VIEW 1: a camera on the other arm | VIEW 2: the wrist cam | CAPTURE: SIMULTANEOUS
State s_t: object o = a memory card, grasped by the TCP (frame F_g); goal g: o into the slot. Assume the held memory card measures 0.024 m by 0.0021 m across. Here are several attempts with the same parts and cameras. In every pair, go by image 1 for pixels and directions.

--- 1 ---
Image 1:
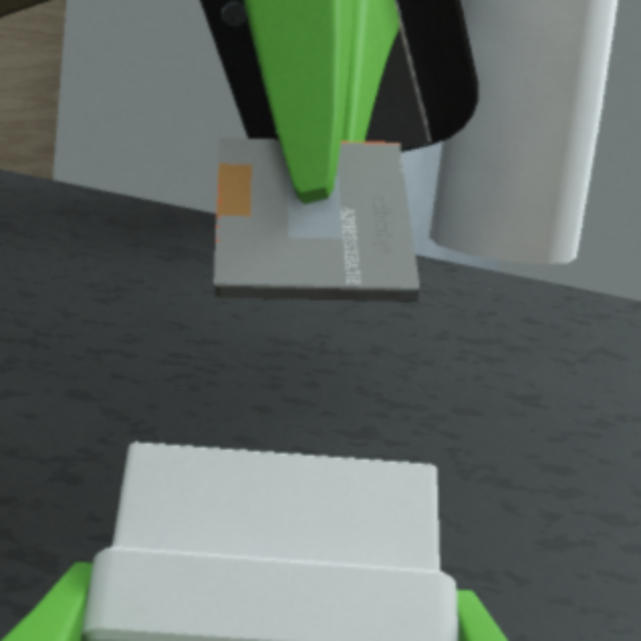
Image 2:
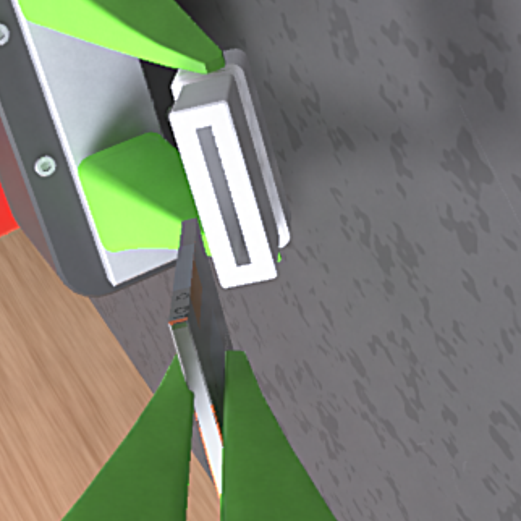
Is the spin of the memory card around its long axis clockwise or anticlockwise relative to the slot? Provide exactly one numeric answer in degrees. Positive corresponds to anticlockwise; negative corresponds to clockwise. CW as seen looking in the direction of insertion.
-1

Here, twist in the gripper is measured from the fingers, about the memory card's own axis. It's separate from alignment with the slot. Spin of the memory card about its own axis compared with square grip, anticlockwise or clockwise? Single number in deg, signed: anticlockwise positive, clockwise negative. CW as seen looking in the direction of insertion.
18

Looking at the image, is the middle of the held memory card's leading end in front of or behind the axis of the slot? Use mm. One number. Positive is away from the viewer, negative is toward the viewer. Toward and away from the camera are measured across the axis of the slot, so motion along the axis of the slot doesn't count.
0

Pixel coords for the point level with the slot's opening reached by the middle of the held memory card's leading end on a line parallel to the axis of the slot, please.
(307, 483)

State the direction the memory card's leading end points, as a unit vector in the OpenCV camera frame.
[0.02, 0.66, -0.75]

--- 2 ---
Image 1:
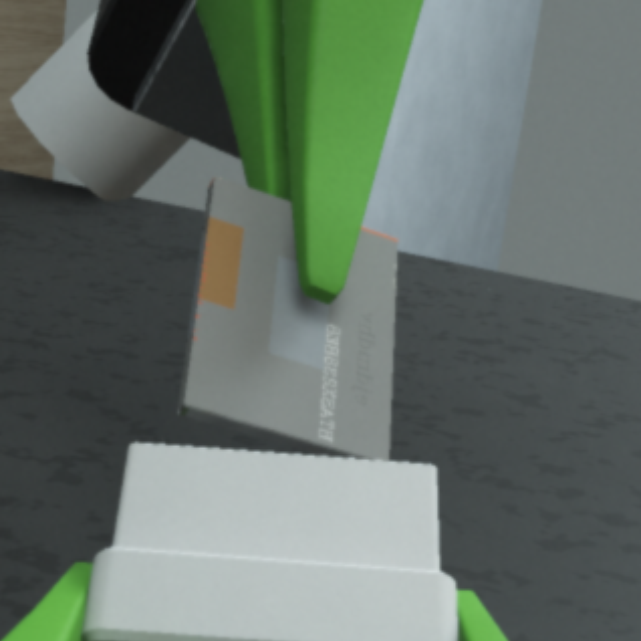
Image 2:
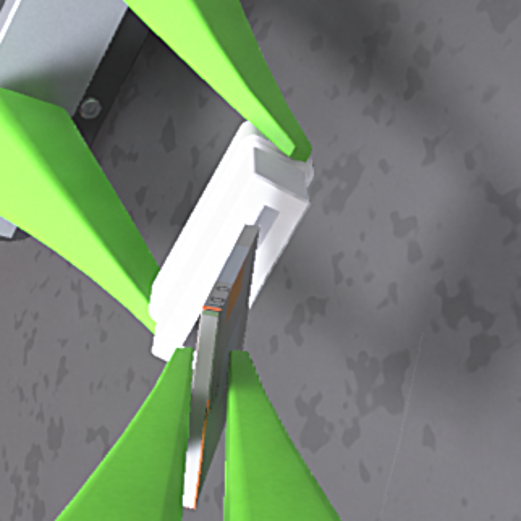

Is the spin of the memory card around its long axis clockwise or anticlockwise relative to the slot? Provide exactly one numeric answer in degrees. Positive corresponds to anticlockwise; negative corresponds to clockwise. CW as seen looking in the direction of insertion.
21

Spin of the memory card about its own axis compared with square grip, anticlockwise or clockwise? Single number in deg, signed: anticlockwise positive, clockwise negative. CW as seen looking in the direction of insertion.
-3

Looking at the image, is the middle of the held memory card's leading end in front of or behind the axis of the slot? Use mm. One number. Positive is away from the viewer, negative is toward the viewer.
2

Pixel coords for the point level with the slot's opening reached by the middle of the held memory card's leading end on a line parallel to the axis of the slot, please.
(281, 491)

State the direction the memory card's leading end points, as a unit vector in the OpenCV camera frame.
[-0.07, 0.83, -0.55]

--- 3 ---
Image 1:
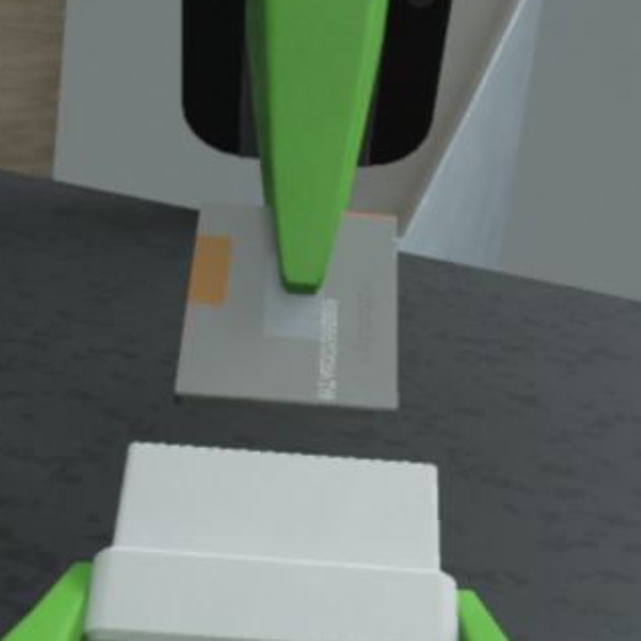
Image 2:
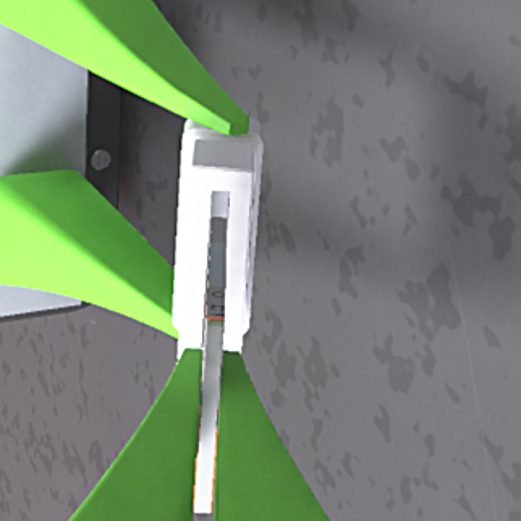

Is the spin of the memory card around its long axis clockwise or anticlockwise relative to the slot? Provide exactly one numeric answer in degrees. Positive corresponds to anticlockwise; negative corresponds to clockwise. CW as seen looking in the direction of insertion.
0

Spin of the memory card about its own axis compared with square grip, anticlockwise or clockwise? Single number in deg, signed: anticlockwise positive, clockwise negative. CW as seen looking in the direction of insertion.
0

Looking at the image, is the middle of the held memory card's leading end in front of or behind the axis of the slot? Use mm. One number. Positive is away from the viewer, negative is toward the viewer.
0

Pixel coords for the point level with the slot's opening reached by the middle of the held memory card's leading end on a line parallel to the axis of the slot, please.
(280, 479)

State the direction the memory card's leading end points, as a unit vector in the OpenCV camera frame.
[-0.05, 0.73, -0.68]

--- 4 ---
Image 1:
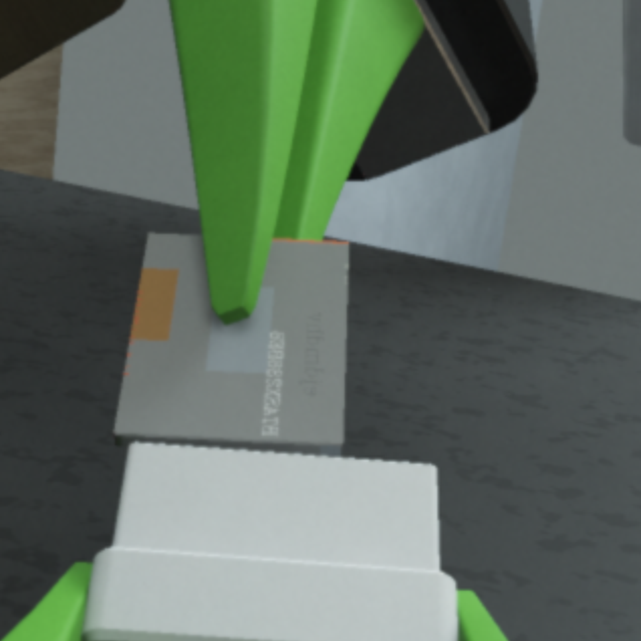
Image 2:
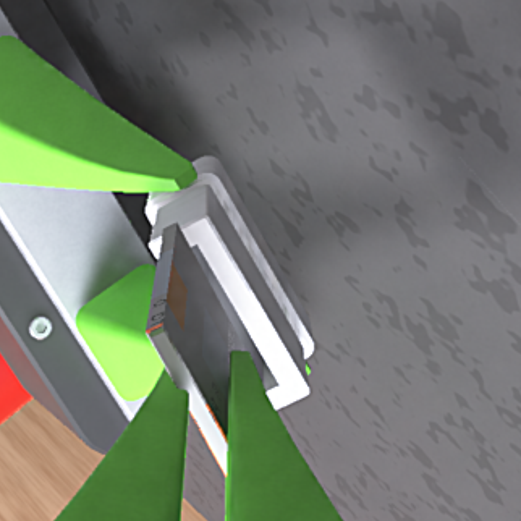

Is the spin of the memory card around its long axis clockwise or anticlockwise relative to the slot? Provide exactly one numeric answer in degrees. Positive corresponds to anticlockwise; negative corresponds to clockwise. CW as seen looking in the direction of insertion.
-2

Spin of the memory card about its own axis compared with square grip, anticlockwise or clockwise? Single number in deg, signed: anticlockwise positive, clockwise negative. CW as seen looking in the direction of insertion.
30

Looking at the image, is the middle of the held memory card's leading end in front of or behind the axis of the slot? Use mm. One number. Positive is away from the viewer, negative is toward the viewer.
0

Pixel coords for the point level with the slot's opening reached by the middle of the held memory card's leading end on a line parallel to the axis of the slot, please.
(225, 475)

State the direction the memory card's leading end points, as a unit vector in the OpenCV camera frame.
[-0.05, 0.73, -0.68]
